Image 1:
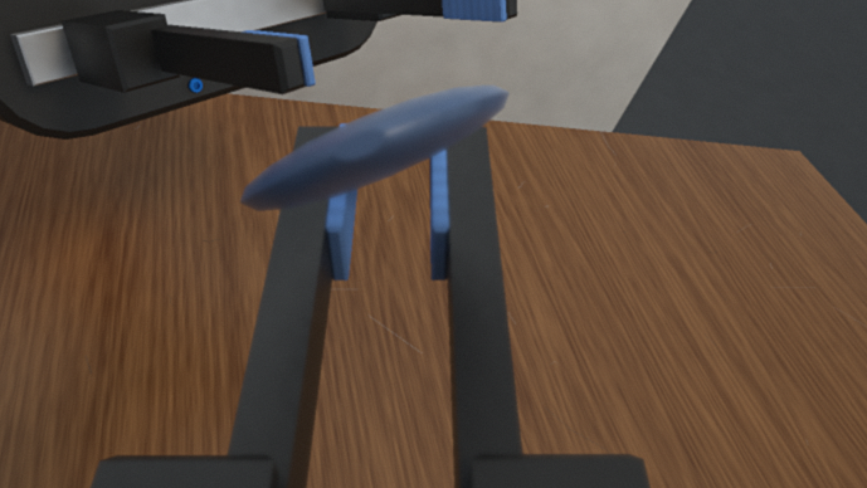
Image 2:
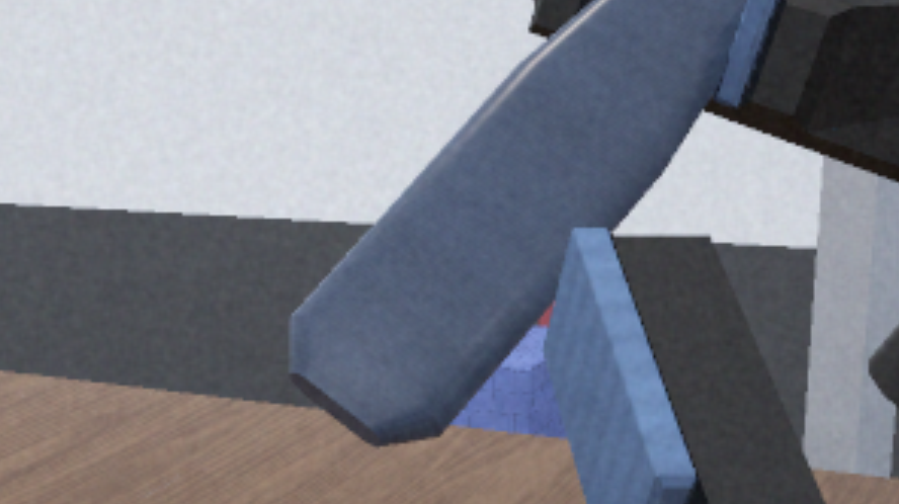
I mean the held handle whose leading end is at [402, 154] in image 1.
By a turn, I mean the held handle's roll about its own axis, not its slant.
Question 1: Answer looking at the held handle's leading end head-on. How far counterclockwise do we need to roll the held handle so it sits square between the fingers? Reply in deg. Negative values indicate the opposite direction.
+23
